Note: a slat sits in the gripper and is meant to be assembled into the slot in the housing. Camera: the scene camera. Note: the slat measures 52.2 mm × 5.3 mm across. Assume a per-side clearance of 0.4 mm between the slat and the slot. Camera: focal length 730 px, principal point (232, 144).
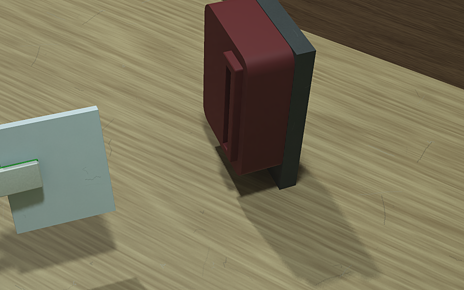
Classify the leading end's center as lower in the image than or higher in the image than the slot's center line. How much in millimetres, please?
lower, 9.1 mm

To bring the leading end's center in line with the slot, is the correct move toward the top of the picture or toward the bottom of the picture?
up

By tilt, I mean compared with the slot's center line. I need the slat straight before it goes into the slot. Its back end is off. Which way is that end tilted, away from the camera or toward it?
Away from the camera.

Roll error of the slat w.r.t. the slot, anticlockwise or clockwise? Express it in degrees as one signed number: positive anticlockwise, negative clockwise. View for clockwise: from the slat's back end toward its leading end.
21

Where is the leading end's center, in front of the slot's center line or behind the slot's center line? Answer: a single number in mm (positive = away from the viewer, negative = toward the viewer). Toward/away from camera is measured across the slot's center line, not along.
-8.8

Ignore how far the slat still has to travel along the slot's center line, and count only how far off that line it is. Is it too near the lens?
Yes

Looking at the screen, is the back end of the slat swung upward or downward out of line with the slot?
upward
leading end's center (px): (106, 159)
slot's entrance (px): (226, 110)
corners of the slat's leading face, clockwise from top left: (96, 105), (98, 109), (116, 210), (113, 205)
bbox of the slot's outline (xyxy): [222, 65, 230, 151]
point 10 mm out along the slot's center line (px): (207, 114)
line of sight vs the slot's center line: 73°
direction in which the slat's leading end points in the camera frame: [0.94, -0.21, 0.26]
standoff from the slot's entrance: 65.0 mm
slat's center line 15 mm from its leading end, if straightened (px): (74, 167)
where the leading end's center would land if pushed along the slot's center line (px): (236, 126)
